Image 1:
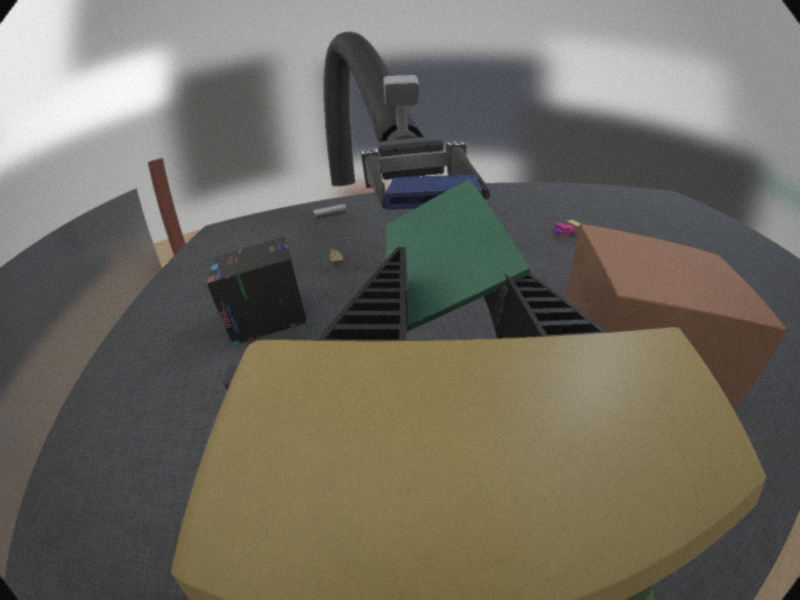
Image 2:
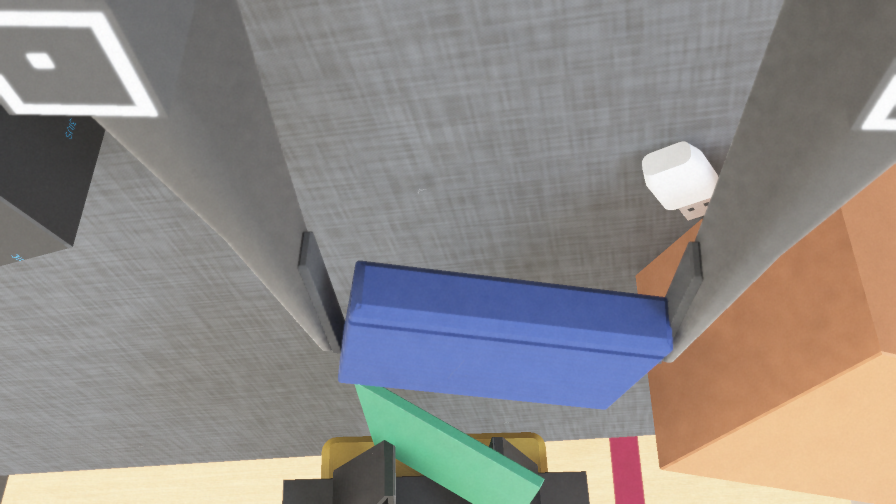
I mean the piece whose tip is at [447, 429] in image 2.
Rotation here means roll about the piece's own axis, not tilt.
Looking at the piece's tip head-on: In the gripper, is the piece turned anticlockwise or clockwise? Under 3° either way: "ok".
clockwise
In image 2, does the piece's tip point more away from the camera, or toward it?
toward
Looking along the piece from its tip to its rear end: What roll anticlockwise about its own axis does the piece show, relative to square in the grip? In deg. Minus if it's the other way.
-32
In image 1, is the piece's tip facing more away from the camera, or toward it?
away
